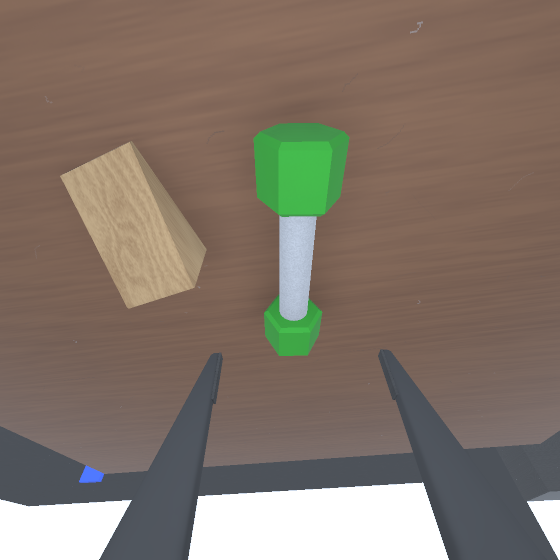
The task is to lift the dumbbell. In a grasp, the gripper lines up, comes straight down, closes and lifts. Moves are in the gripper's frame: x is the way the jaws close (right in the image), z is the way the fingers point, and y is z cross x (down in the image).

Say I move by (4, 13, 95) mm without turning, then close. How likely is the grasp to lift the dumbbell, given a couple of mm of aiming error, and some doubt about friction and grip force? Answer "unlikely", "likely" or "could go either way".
likely

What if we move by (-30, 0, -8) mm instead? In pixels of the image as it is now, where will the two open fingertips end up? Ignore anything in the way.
(152, 371) and (318, 368)
